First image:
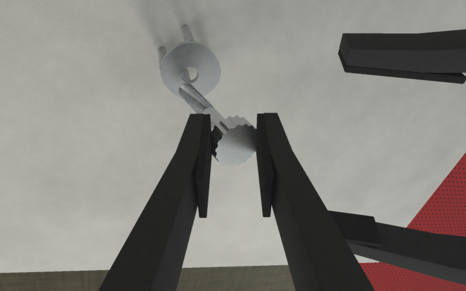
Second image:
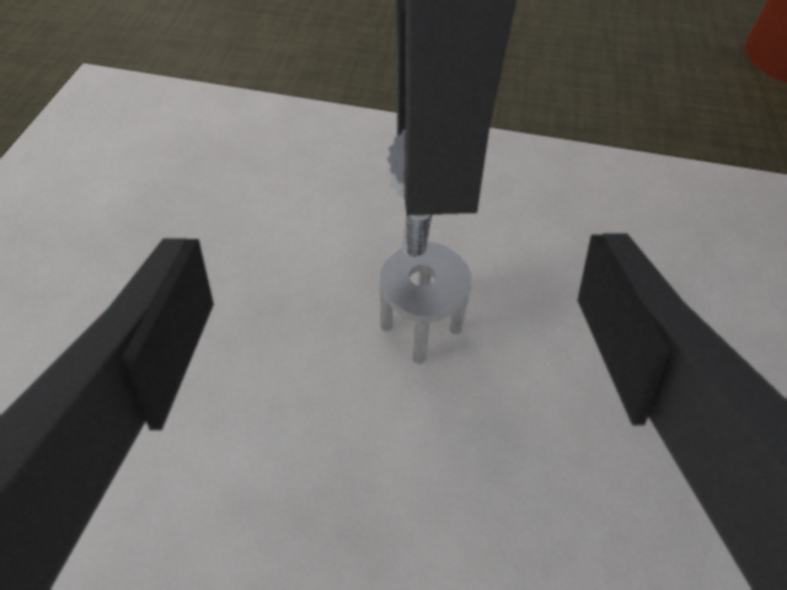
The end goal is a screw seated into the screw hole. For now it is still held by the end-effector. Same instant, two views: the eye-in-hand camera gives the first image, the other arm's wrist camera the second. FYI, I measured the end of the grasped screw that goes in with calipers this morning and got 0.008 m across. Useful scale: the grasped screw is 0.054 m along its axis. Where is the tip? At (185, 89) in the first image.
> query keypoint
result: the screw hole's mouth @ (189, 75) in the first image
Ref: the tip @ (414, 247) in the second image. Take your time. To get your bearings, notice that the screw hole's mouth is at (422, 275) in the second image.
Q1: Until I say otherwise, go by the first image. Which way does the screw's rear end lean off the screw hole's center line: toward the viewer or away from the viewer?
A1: Away
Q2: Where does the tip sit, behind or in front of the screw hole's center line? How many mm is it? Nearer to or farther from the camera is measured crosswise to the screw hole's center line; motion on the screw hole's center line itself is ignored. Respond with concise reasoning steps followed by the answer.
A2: The first image: tip at (185, 89), screw hole at (189, 75)
The second image: tip at (414, 247), screw hole at (422, 275)
Let g be the gap along the axis, d the offset away from the first image's camera, and s the offset to the right in the first image
s ≈ -4.0 mm
In the first image it looks 6.3 mm out along the axis: 0.4 g + 0.92 d + 0.03 s = 6.3
In the second image it looks 9.0 mm out along the axis: 0.59 g - 0.25 d - 0.77 s = 9.0
Solving: g = 11.0 mm, d = 2.2 mm
Final answer: Behind, 2.2 mm
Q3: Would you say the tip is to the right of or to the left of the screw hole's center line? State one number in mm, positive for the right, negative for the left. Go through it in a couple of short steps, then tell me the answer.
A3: Tip at (185, 89), screw hole at (189, 75)
Gap along the axis ≈ 11.0 mm
Pushed straight in, it lands at (183, 80)
Its miss has a component of 7.6 px to the left
Scale that way ≈ 1.91 px/mm
Offset = 7.6 / 1.91 = 4.0 mm
Final answer: -4.0
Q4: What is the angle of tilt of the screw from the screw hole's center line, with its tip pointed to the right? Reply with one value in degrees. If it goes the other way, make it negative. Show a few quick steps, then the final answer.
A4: Tip at (185, 89)
50 mm back along its center line: (232, 140)
If it were straight, that would be at (199, 146)
The difference has a component of 34.0 px to the right
At about 2.62 px/mm, that's 34.0 / 2.62 = 13.0 mm
Its rear end leans asin(13.0 / 50) = 15° that way, so its tip points to the left
Final answer: -15
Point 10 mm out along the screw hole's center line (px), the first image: (192, 83)
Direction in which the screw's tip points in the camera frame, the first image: [-0.47, -0.52, 0.72]
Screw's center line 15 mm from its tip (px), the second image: (417, 227)
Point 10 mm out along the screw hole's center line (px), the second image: (423, 257)
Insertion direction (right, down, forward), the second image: [-0.01, 0.56, 0.83]
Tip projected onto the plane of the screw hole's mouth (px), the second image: (413, 267)
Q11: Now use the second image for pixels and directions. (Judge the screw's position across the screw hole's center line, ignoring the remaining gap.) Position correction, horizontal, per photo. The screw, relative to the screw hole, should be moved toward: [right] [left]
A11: Right
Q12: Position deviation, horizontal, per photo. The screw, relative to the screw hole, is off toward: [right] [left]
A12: Left
